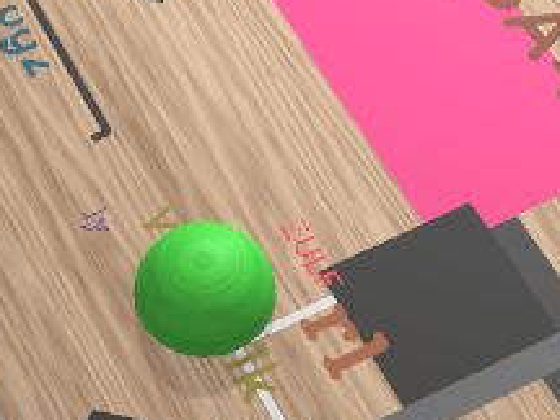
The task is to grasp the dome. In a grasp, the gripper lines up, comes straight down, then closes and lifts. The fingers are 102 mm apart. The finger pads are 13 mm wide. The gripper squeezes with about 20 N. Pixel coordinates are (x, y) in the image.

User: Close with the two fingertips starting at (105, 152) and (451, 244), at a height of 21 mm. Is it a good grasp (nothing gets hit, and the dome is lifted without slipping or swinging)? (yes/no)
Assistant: no
